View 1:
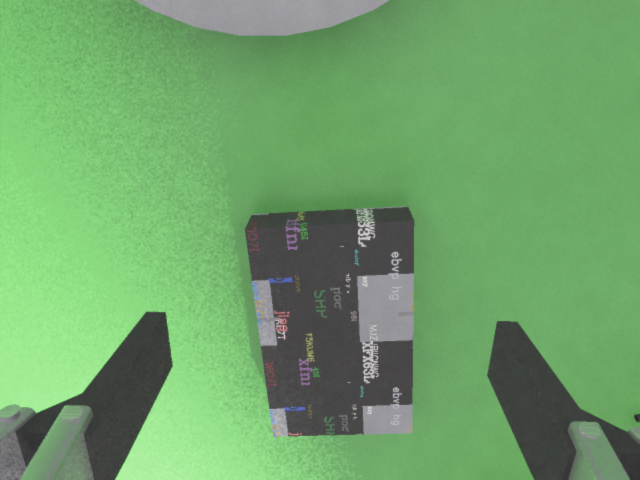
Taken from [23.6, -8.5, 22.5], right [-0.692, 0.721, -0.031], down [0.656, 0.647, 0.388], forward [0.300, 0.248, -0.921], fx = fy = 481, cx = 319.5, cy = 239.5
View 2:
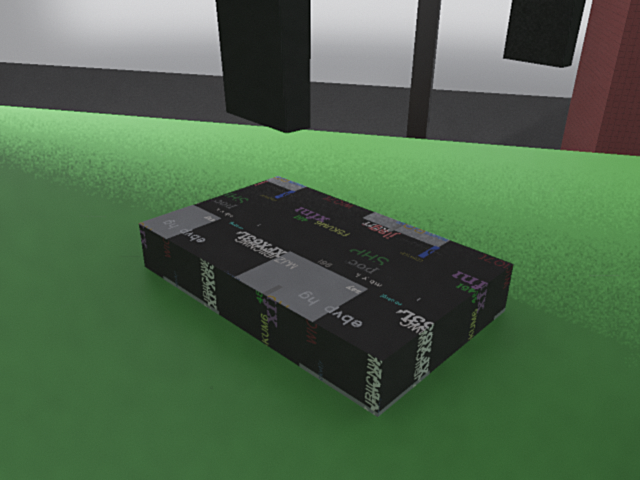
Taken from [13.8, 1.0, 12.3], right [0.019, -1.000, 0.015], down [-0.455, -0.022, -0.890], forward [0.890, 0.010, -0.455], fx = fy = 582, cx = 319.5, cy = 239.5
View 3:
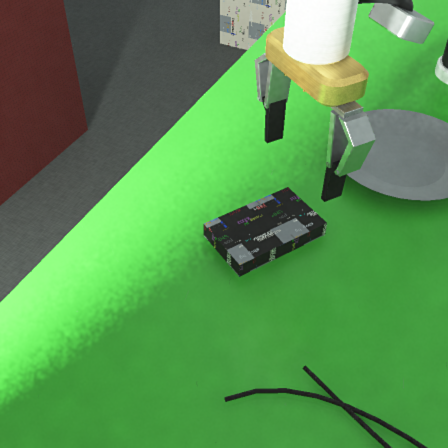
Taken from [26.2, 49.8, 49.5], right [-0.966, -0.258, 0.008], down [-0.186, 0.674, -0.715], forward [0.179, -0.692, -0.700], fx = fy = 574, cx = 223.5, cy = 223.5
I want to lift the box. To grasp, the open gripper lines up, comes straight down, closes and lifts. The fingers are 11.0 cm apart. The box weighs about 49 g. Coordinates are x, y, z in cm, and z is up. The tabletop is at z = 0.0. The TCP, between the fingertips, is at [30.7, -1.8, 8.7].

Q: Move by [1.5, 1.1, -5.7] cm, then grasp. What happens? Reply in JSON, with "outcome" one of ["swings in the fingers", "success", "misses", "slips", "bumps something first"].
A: {"outcome": "misses"}

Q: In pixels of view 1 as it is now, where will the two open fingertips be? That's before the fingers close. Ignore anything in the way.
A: [208, 302] and [444, 308]
